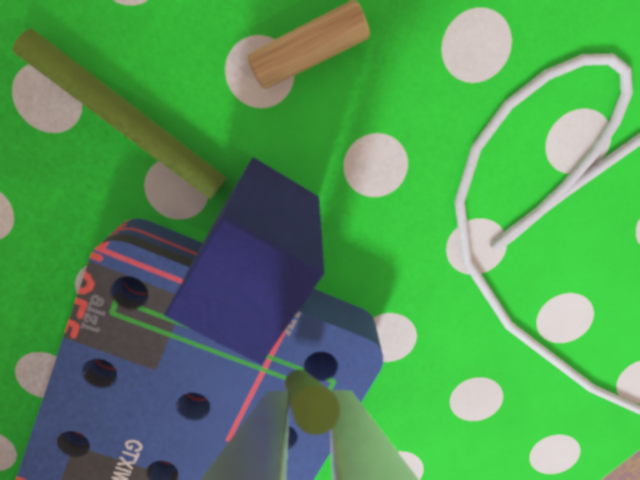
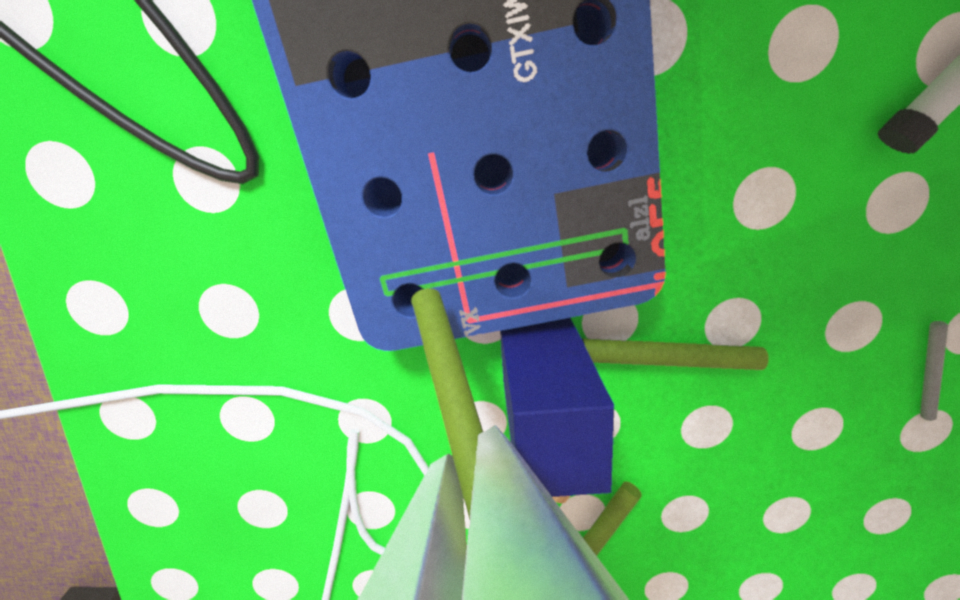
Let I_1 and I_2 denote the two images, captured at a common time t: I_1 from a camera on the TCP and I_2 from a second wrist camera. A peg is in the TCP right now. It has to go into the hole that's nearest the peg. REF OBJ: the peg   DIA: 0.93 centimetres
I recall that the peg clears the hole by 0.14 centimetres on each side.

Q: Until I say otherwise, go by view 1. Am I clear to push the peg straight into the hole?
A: Not yet. Swing the peg's tail end 4° to the left and 33° further from the camera, pivoting on its leading end. Move the peg 7.8 mm to the right. Then slide it straight in.
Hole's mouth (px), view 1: [320, 366]
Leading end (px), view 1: [298, 383]
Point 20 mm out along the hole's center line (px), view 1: [322, 404]
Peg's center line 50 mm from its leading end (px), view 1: [308, 398]
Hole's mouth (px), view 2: [410, 300]
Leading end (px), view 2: [426, 298]
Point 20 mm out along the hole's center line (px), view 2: [402, 325]
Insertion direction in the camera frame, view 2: [-0.02, -0.36, 0.93]
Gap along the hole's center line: 9.7 mm
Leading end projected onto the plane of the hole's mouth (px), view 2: [428, 287]
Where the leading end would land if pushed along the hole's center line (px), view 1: [298, 366]
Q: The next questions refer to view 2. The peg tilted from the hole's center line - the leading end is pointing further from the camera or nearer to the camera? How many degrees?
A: Nearer, 25°
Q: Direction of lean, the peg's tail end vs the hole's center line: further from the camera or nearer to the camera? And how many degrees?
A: Further, 25°
